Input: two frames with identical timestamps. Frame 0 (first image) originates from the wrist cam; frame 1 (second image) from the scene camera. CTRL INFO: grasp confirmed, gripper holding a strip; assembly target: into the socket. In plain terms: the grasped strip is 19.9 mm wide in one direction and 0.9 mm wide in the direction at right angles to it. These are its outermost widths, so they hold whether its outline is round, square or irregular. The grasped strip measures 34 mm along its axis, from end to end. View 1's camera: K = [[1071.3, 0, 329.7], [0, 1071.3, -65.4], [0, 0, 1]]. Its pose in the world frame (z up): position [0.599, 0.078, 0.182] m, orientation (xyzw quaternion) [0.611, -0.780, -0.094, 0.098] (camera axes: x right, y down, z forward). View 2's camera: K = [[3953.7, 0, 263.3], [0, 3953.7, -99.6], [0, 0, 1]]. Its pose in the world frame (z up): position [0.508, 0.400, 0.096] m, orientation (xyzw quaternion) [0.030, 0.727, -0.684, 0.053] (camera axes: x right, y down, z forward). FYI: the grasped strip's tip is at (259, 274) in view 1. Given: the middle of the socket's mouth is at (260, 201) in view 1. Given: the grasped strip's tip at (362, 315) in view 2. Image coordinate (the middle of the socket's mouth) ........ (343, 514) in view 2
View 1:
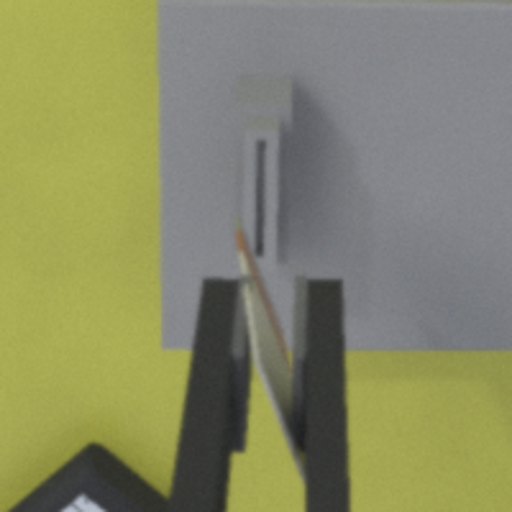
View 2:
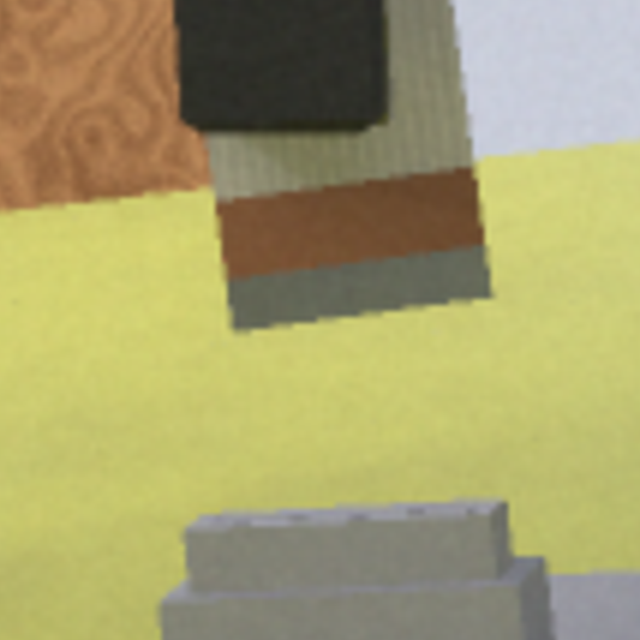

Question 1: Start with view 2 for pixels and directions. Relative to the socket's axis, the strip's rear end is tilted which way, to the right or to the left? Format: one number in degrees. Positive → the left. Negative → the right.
1
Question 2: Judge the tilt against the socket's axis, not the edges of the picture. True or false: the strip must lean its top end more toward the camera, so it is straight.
True
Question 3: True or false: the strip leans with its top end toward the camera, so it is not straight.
False
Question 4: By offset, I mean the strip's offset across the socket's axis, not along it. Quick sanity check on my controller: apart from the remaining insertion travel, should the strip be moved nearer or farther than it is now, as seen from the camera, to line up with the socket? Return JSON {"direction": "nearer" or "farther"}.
{"direction": "farther"}
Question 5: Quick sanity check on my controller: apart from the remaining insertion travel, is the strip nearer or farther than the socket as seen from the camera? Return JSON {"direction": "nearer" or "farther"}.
{"direction": "nearer"}
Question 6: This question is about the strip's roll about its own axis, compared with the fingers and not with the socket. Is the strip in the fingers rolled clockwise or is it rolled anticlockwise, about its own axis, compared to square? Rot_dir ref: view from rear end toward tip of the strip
anticlockwise
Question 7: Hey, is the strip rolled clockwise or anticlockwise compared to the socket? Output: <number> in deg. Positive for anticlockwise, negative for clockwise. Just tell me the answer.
20
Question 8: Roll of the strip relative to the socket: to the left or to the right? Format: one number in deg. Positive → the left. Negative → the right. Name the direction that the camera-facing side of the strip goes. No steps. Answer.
-20
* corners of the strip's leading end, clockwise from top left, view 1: (233, 217), (239, 215), (283, 330), (278, 332)
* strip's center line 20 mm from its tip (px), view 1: (272, 358)
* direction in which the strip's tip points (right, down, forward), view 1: [-0.15, -0.22, 0.96]
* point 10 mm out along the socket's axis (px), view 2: (328, 384)
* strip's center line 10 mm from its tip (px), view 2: (344, 183)
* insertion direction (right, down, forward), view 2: [0.12, 0.99, 0.06]
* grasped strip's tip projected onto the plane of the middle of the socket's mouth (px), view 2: (385, 511)
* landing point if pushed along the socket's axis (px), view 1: (261, 219)
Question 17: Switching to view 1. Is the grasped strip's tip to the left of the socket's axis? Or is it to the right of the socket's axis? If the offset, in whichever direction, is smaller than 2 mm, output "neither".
neither
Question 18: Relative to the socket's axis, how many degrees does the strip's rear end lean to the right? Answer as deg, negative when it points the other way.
6
